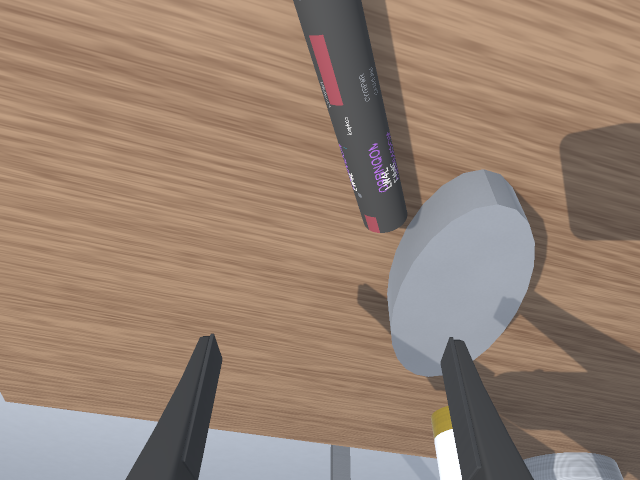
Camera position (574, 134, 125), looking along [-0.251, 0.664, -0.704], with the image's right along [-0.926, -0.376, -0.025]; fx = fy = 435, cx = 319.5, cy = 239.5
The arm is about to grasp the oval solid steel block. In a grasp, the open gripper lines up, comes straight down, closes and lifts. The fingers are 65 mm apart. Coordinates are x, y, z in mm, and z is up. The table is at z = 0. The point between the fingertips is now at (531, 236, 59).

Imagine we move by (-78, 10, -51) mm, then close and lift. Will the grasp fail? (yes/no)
yes
